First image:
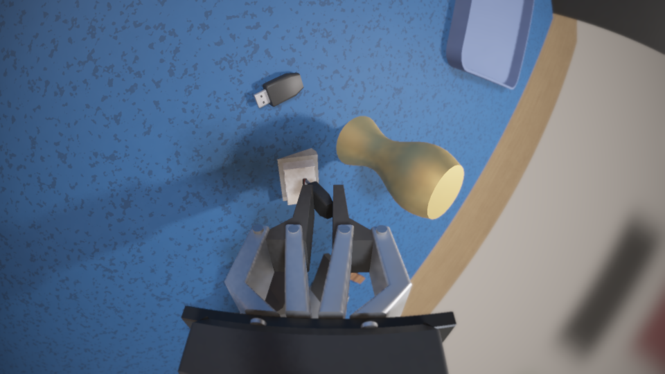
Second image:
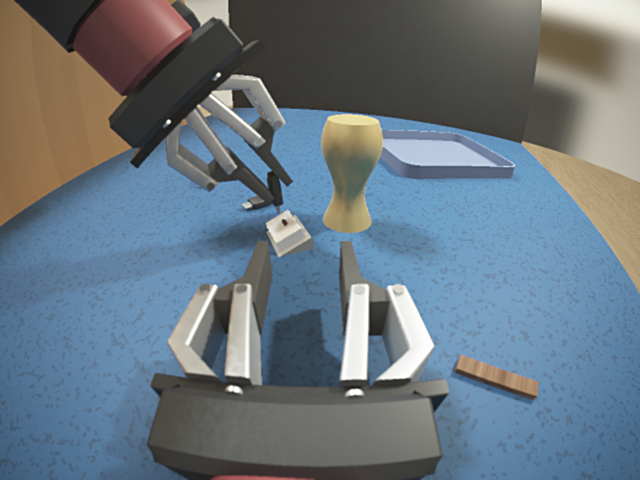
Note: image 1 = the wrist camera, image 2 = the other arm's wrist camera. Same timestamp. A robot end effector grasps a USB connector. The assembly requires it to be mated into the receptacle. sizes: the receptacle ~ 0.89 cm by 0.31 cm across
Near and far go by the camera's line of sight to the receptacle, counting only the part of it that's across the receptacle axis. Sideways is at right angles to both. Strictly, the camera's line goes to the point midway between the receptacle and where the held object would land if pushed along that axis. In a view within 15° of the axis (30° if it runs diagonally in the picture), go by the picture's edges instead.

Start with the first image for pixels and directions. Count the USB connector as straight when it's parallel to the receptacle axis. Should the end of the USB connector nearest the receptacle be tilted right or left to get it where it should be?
right
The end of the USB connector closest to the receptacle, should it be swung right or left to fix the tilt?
It should be swung right.
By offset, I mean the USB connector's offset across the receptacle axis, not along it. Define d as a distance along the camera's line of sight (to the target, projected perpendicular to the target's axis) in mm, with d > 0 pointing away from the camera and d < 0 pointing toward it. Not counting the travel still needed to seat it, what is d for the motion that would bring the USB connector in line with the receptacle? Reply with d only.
4.2
